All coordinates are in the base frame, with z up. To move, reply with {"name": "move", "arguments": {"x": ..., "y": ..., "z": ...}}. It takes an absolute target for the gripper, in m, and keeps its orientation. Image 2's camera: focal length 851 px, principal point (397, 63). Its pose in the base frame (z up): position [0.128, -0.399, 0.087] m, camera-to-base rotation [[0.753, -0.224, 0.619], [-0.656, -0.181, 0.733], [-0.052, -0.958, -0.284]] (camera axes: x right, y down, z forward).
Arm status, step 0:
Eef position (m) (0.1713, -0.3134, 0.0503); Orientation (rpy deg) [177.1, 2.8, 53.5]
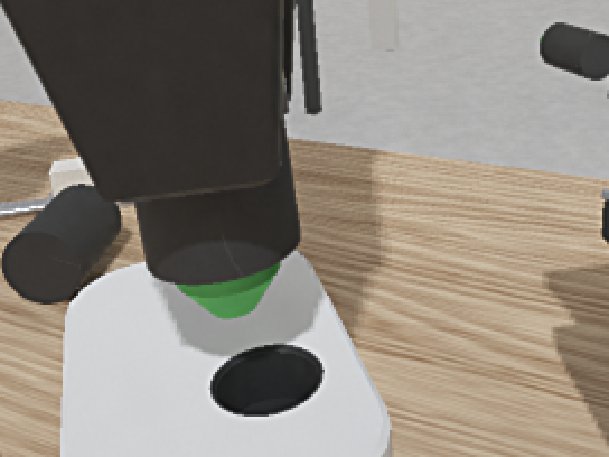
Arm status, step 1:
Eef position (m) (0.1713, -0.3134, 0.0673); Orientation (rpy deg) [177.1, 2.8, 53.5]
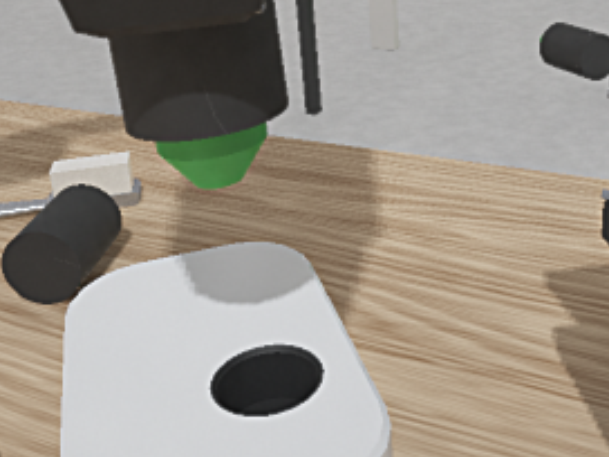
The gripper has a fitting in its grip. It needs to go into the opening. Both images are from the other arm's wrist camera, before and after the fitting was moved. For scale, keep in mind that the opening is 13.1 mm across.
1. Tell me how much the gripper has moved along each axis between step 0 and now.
(0.0000, 0.0000, 0.0170)

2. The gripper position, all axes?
(0.1713, -0.3134, 0.0673)

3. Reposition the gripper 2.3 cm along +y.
{"name": "move", "arguments": {"x": 0.1713, "y": -0.2904, "z": 0.0673}}

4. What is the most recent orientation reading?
[177.1, 2.8, 53.5]
